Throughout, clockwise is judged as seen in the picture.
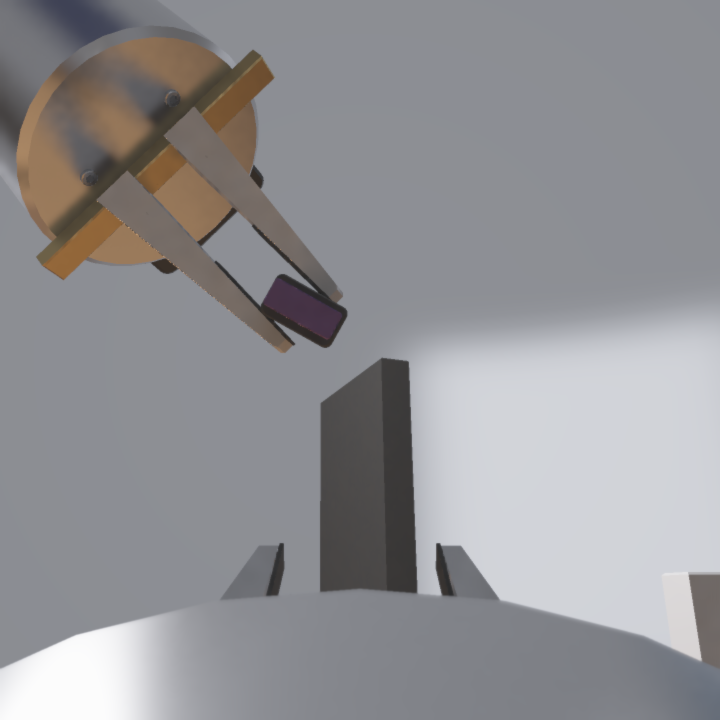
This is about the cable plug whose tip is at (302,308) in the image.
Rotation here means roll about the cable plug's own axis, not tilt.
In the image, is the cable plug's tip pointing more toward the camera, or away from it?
toward
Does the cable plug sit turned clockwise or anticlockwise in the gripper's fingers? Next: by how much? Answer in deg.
17° anticlockwise
